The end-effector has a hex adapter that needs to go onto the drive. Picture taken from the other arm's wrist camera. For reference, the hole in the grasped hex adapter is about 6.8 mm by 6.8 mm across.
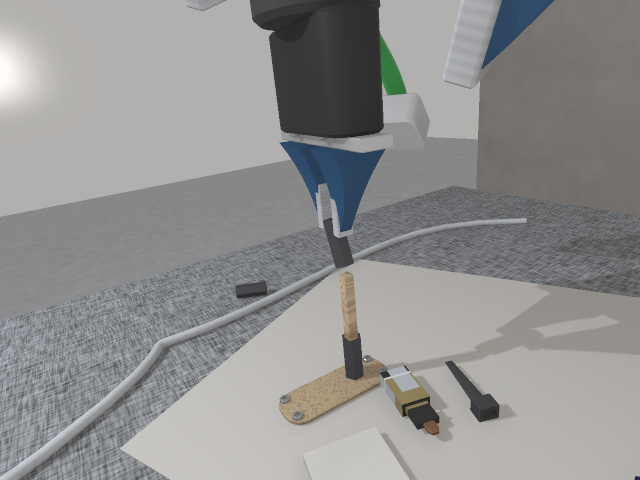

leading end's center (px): (344, 264)
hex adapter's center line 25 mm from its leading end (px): (333, 223)
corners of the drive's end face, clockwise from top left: (338, 274), (347, 271), (353, 274), (344, 278)
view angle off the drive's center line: 64.7°
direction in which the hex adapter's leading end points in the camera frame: [0.27, 0.95, 0.17]
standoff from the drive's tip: 5 mm
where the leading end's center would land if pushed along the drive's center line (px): (345, 272)
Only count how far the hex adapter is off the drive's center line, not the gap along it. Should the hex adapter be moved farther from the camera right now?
No
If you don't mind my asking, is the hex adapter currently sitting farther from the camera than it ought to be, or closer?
farther
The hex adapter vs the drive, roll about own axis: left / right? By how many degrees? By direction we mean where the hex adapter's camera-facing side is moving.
right, 1.9°
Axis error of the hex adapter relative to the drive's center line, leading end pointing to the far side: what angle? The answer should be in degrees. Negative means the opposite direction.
-9.9
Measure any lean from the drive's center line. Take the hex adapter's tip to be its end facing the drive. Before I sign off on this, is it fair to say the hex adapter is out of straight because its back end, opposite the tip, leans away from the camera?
Yes
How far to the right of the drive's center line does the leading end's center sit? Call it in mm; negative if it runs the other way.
0
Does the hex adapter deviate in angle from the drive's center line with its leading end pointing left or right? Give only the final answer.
right
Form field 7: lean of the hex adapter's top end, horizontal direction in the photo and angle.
Left, 10.1°
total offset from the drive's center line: 3 mm
